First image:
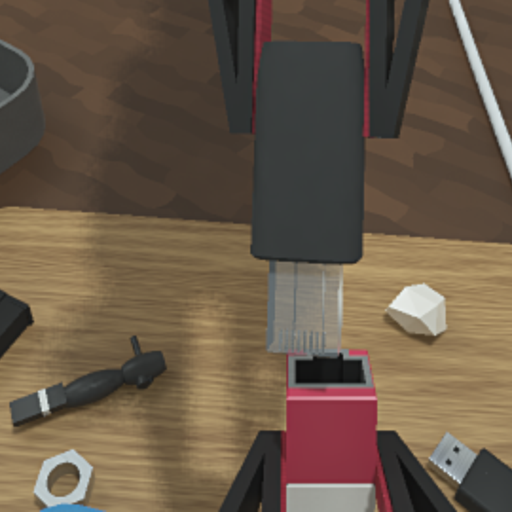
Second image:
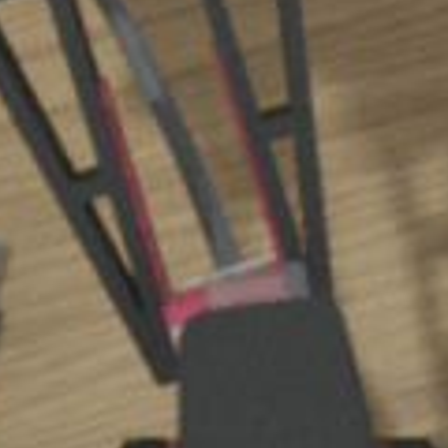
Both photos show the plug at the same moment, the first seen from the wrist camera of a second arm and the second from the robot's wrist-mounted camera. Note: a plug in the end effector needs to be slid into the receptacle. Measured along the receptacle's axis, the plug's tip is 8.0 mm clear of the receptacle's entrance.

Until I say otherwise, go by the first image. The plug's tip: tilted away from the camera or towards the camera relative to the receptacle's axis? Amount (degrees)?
towards, 16 degrees
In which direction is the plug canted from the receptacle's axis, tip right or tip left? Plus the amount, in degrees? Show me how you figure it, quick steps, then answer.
Tip at (304,350)
50 mm back along its center line: (312,50)
If it were straight, that would be at (305,51)
The difference has a component of 5.7 px right
At about 6.11 px/mm, that's 5.7 / 6.11 = 0.9 mm
Its rear end leans asin(0.9 / 50) = 1° that way, so its tip points left
Answer: left, 1 degree
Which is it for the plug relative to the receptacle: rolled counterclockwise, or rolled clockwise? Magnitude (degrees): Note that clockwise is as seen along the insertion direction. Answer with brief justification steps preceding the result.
Across its tip, its midline runs from (270,347) to (339,353)
Matched to the receptacle, that would run from (269,349) to (339,351)
So it's rolled about 10° clockwise
Answer: clockwise, 10 degrees
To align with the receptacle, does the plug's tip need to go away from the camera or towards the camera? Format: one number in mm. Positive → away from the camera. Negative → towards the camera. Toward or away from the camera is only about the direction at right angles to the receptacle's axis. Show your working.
Tip at (304,350), receptacle at (329,371)
Gap along the axis ≈ 8.0 mm
Pushed straight in, it lands at (304,394)
Its miss has a component of 23.5 px towards the camera
Scale that way ≈ 3.53 px/mm
Offset = 23.5 / 3.53 = 6.7 mm
Answer: 6.7
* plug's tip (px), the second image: (257,294)
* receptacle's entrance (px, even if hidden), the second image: (239,350)
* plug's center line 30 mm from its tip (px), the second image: (272,420)
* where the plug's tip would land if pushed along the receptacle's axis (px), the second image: (258,285)
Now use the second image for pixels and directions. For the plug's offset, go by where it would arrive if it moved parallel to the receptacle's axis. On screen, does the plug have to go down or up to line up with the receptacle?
Down
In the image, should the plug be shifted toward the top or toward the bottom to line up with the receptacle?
Toward the bottom
